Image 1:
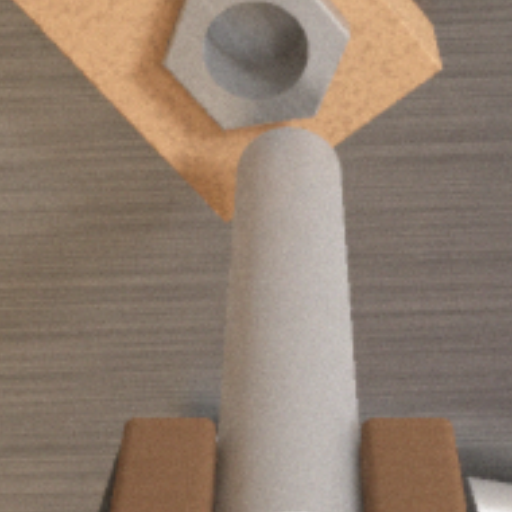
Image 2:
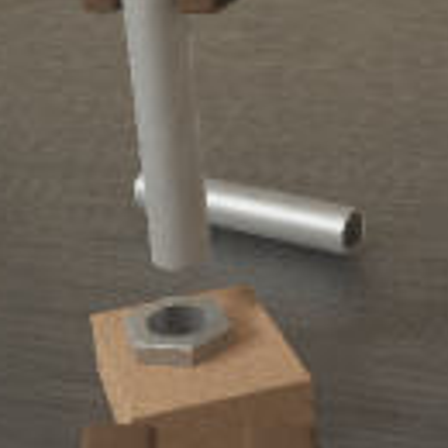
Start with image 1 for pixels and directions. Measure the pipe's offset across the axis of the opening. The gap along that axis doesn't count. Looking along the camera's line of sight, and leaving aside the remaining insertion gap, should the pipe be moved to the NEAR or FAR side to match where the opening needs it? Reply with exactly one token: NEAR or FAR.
NEAR

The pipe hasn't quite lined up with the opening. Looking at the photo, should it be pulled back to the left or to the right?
It should be pulled back to the left.

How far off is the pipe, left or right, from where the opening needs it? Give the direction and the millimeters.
4.5 mm right

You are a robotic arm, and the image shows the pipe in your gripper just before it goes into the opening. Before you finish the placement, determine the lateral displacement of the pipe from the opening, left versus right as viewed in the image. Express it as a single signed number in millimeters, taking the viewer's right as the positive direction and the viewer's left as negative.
+4.5 mm
